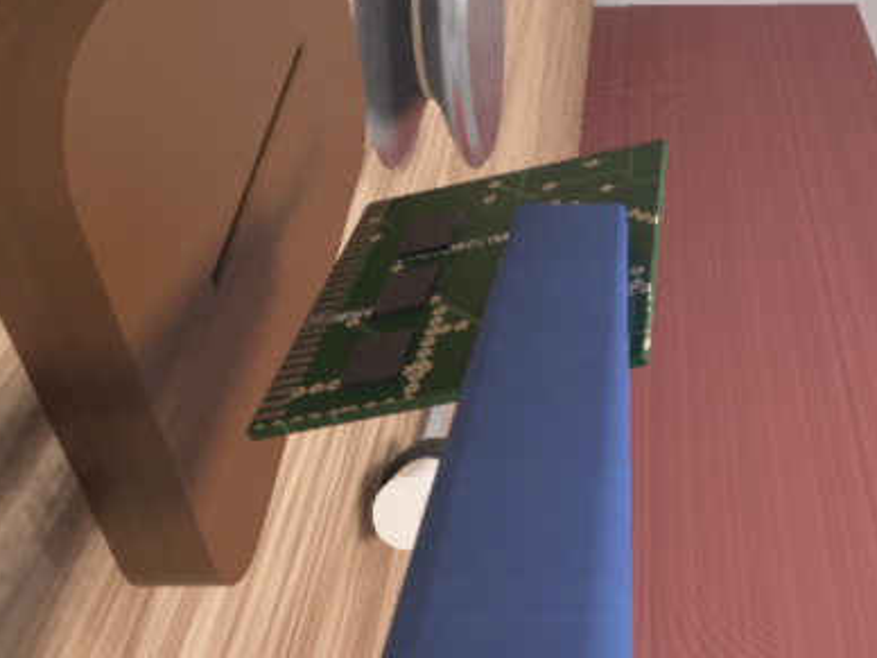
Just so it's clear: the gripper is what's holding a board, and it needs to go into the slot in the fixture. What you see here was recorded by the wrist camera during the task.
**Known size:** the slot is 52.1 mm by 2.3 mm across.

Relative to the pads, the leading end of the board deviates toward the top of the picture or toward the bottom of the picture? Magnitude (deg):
14° down
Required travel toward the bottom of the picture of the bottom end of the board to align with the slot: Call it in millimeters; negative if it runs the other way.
-20.6
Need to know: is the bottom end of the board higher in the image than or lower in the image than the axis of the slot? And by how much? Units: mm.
20.6 mm lower
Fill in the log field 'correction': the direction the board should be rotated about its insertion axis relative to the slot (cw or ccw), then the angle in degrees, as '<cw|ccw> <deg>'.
ccw 14
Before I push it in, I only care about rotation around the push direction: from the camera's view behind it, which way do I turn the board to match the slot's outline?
Counterclockwise
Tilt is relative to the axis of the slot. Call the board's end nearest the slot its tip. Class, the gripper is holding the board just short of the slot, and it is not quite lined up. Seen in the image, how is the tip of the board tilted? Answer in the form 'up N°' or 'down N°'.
down 11°
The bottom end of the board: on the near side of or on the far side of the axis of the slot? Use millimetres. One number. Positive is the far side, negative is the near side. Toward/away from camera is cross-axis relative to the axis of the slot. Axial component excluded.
-16.6
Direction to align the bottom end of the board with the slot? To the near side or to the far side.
far side
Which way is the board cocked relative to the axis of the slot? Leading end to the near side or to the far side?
far side
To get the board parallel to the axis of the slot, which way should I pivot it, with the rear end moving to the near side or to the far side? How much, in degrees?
10° to the far side
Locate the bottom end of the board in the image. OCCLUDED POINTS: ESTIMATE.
(317, 305)
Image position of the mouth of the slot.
(264, 150)
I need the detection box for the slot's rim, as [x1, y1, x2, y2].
[213, 39, 305, 290]
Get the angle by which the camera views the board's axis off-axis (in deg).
65
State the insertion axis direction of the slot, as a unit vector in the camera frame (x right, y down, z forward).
[-1.00, 0.01, -0.01]
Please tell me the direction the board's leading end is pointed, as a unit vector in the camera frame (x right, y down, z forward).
[-0.97, 0.21, 0.14]
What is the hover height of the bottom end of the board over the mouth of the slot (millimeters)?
12.1
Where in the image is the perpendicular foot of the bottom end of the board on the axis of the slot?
(350, 150)
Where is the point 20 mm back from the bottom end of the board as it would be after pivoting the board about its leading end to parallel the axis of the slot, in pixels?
(474, 303)
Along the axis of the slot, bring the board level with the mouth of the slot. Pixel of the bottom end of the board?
(221, 306)
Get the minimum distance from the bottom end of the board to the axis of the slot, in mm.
26.5
